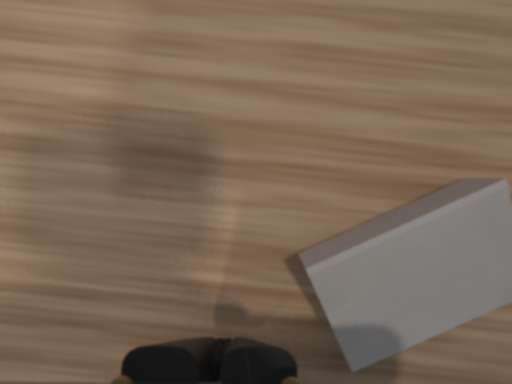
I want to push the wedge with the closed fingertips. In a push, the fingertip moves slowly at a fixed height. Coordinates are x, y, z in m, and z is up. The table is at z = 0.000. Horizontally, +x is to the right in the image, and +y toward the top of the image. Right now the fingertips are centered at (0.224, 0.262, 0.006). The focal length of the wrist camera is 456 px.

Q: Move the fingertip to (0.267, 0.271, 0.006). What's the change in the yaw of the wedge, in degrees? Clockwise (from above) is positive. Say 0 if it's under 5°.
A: -14

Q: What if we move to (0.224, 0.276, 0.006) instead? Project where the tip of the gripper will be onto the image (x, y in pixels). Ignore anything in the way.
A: (224, 304)
